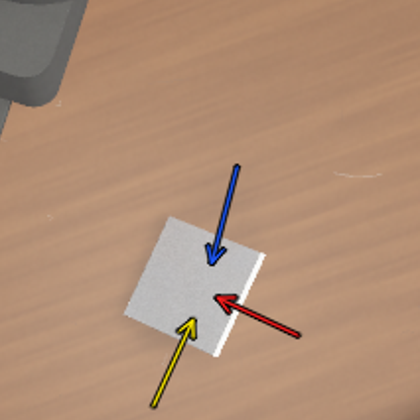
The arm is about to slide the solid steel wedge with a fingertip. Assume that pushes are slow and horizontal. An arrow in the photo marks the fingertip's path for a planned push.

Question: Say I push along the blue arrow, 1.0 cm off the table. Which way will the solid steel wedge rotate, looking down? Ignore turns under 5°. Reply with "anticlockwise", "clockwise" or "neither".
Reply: neither

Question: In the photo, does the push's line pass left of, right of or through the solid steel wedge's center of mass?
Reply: Through it

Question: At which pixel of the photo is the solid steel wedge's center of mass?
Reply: [204, 291]

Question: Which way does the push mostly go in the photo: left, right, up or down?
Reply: down

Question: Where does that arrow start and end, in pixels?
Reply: From [237, 166] to [211, 262]
